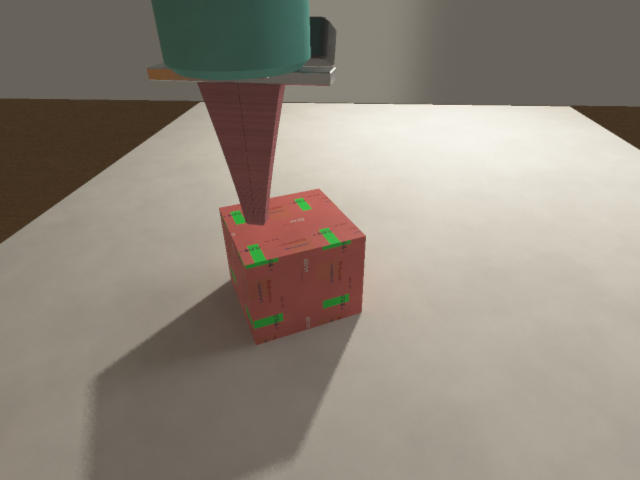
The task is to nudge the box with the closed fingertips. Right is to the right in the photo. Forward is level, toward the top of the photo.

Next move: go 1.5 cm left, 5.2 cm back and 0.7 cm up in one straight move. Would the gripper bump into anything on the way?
No
